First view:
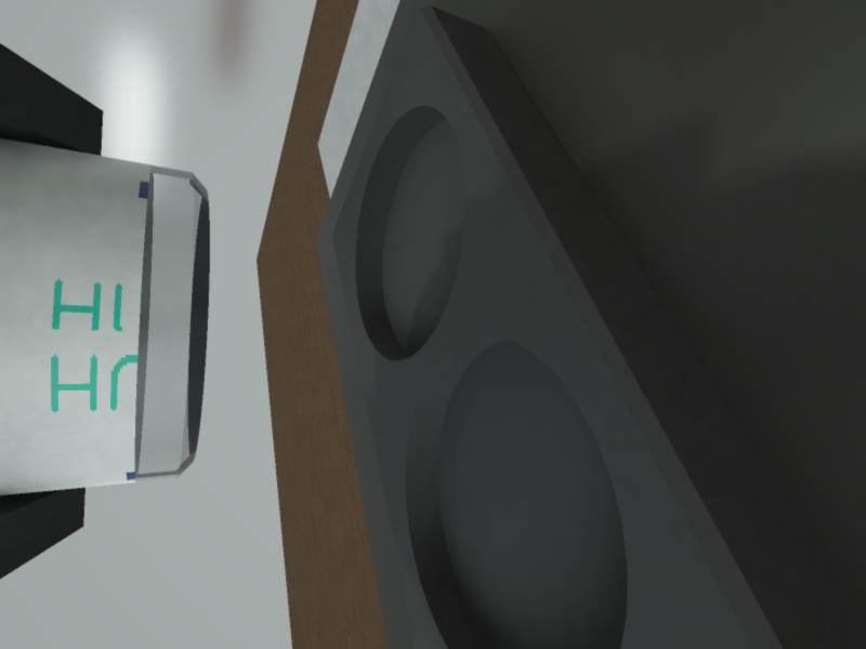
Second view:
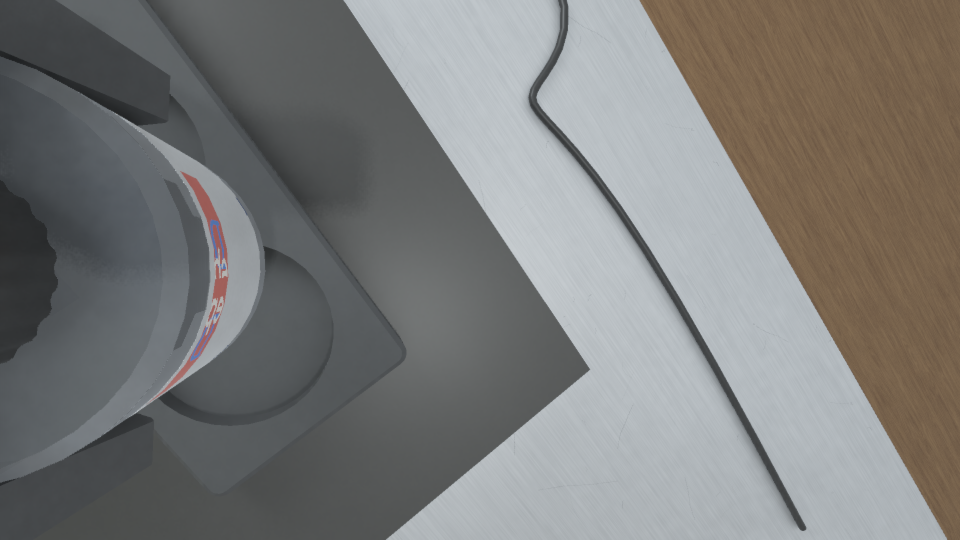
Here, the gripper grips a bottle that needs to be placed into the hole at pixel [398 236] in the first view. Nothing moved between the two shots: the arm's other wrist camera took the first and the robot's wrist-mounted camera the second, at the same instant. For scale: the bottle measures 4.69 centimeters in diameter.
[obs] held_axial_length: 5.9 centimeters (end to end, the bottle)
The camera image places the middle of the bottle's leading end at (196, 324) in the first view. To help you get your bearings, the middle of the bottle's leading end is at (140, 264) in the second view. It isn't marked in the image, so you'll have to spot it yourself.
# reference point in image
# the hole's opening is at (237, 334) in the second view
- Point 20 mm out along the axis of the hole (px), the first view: (304, 223)
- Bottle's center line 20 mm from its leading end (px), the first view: (39, 318)
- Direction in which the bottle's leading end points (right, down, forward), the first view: [0.87, 0.04, 0.48]
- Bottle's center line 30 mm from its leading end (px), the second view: (37, 268)
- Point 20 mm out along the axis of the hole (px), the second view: (215, 347)
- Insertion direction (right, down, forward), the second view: [-0.25, -0.04, 0.97]
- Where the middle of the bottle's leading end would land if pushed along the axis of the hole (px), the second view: (204, 262)
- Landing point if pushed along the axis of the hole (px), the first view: (412, 333)
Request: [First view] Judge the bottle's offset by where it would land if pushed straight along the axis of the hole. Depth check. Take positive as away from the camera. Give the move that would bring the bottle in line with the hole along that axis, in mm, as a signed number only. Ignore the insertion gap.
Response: +10.6
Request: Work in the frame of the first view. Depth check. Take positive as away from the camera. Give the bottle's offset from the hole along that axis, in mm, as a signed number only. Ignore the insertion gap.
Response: -10.6
